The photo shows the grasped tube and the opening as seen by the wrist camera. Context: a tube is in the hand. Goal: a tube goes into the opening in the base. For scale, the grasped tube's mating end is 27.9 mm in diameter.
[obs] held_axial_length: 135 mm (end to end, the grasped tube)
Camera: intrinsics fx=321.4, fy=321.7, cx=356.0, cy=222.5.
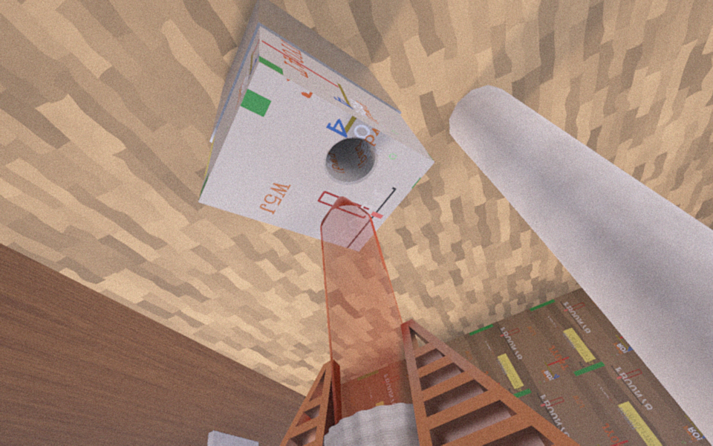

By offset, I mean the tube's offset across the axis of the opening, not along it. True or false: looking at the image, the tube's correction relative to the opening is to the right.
True
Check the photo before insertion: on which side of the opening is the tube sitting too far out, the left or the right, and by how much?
The left, 12.1 mm
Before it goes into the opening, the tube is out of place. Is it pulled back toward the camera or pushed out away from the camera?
Pushed out
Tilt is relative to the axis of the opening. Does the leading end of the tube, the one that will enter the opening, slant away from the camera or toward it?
away
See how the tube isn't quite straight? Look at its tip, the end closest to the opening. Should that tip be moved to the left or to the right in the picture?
Left
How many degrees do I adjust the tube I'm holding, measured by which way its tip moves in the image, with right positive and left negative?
-2.8°
